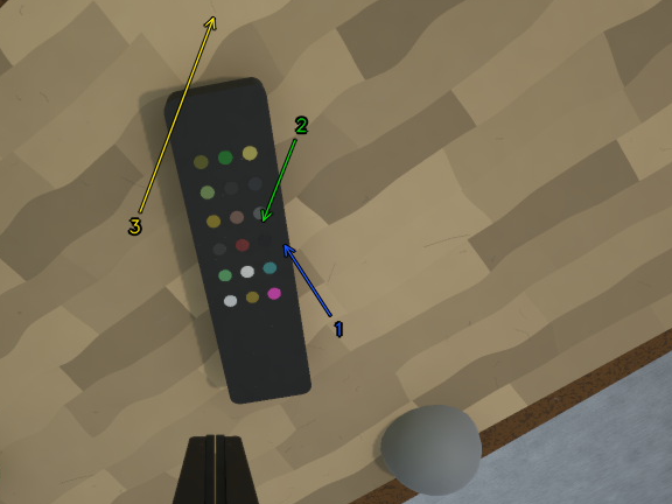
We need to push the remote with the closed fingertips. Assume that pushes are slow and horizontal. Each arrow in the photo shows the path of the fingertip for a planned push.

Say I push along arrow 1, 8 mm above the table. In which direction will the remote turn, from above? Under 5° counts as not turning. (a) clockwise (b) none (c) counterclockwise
b
